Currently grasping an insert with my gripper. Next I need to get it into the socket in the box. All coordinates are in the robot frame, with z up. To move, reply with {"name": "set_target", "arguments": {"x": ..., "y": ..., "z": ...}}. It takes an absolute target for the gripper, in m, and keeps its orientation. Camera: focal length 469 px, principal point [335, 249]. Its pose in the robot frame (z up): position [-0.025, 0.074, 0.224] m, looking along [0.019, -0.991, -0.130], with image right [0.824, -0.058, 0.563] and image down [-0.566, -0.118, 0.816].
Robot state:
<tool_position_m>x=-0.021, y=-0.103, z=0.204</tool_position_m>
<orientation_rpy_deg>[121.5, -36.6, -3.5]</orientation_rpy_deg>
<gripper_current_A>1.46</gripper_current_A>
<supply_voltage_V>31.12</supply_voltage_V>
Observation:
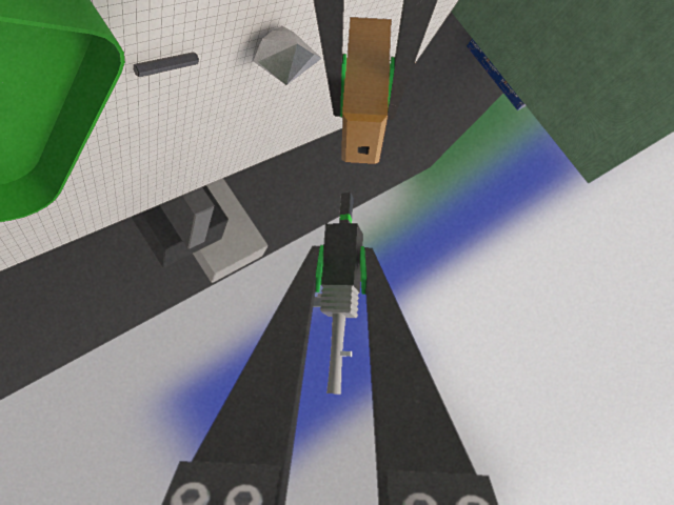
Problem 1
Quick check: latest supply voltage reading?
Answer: 31.12 V
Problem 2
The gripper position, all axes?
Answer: x=-0.021, y=-0.103, z=0.204
